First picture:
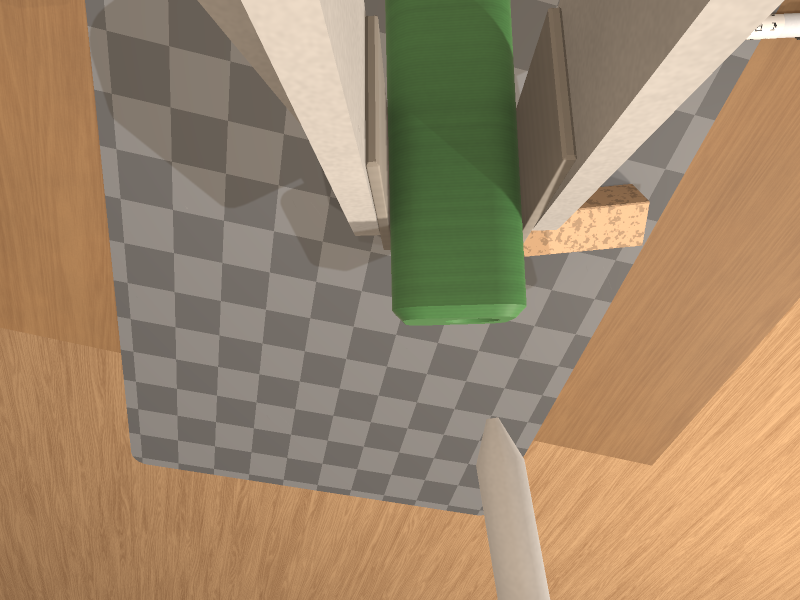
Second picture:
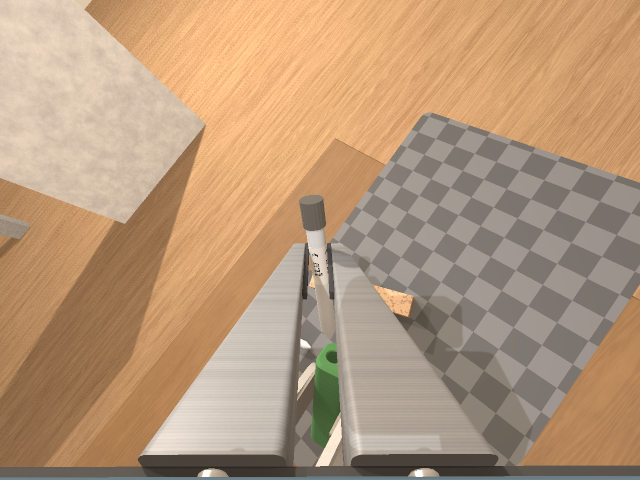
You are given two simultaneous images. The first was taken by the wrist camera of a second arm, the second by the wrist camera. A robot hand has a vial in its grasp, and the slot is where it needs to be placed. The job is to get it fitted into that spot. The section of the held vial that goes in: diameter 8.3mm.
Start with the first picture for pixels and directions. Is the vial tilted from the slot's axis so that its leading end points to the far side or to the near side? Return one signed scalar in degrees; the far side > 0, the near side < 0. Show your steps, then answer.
If it were straight, the vial would be seen about 97° from end-on
It's seen about 90° from end-on
Its rear end leans 97 - 90 = 7° to the near side, so its leading end points to the far side
Answer: 7

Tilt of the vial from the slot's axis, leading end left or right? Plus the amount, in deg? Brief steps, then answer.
Leading end at (492, 418)
20 mm back along its center line: (513, 541)
If it were straight, that would be at (497, 537)
The difference has a component of 15.4 px right
At about 6.07 px/mm, that's 15.4 / 6.07 = 2.5 mm
Its rear end leans asin(2.5 / 20) = 7° that way, so its leading end points left
Answer: left, 7°

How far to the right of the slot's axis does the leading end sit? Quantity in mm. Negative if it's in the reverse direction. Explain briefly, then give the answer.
Leading end at (492, 418), slot at (472, 320)
Gap along the axis ≈ 17.5 mm
Pushed straight in, it lands at (487, 318)
Its miss has a component of 15.2 px right
Scale that way ≈ 5.52 px/mm
Offset = 15.2 / 5.52 = 2.8 mm
Answer: 2.8

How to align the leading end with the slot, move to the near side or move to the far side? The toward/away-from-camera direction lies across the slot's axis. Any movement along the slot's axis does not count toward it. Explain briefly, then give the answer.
The first picture: leading end at (492, 418), slot at (472, 320)
The second picture: leading end at (329, 337), slot at (334, 356)
Let g be the gap along the axis, d the offset away from the first picture's camera, and s the offset to the right in the first picture
s ≈ 2.8 mm
In the first picture it looks 17.2 mm out along the axis: 1.0 g + 0.07 d = 17.2
In the second picture it looks 9.5 mm out along the axis: 0.66 g + 0.72 d + 0.2 s = 9.5
Solving: g = 17.5 mm, d = -3.6 mm
Answer: far side
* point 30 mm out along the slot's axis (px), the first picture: (479, 486)
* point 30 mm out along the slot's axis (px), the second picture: (338, 318)
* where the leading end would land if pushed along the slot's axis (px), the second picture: (327, 359)
